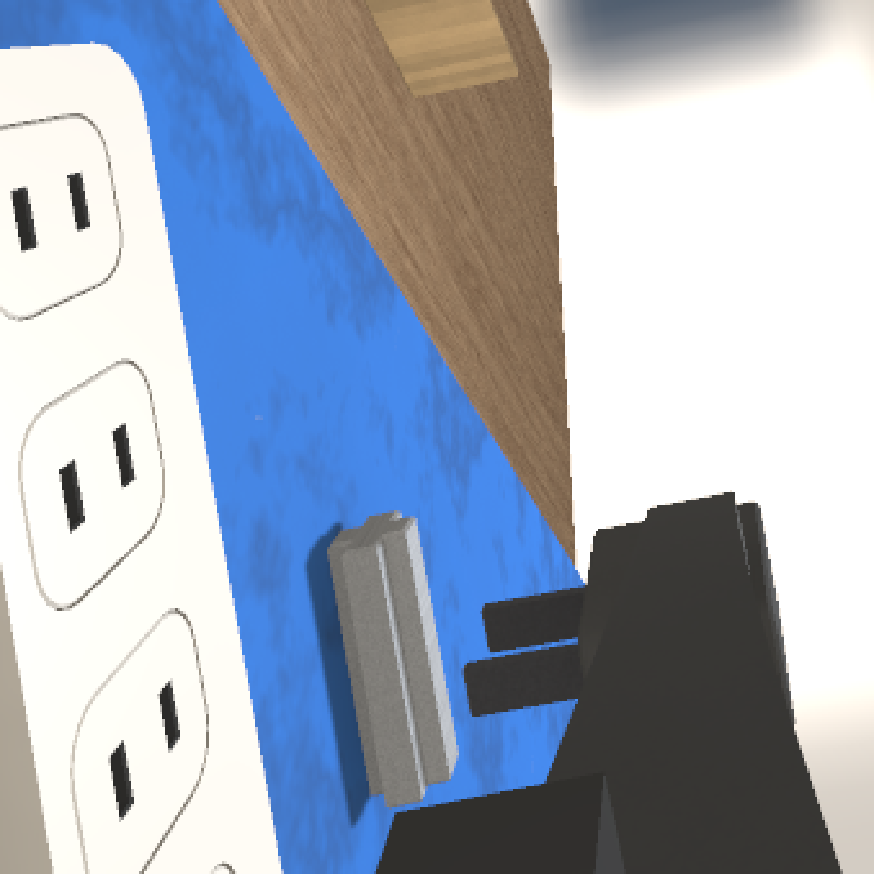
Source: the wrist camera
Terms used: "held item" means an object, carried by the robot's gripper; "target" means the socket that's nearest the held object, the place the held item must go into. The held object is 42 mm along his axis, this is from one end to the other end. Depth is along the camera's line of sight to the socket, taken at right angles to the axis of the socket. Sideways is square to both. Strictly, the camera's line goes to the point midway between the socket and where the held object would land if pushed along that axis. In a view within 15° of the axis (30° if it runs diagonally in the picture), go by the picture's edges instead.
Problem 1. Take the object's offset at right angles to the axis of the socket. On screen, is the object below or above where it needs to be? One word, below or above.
above

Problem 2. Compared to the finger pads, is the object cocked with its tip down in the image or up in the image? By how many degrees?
1° up

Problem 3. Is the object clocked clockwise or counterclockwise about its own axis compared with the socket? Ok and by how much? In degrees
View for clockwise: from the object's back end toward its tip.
3° counterclockwise

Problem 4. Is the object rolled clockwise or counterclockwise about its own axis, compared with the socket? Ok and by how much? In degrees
3° counterclockwise

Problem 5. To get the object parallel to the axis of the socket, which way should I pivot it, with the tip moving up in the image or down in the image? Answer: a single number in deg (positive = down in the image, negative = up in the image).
1

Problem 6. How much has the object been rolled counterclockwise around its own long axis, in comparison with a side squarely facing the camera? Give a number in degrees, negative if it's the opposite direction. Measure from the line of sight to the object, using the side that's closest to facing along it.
32

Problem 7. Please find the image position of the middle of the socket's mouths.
x=146, y=746

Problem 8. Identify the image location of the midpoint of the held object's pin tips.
x=476, y=658

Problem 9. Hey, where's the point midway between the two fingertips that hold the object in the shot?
x=714, y=605

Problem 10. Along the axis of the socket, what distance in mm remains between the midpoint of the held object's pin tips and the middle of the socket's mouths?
46.5 mm
